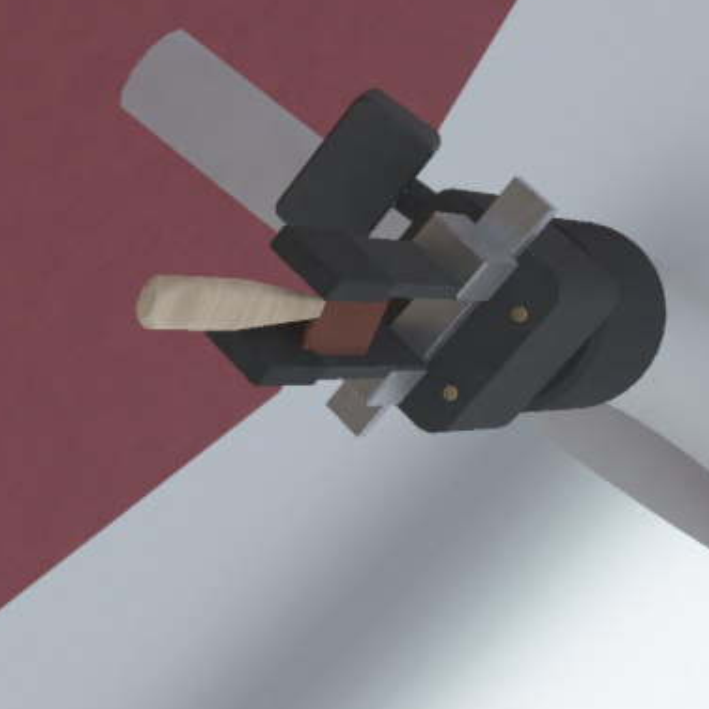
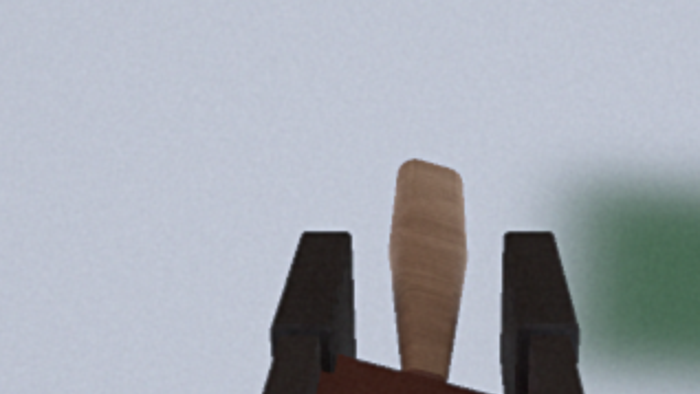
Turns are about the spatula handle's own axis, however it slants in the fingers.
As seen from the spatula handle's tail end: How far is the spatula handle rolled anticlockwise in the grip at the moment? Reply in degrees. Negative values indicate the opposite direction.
-17

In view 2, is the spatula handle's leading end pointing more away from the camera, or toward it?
away
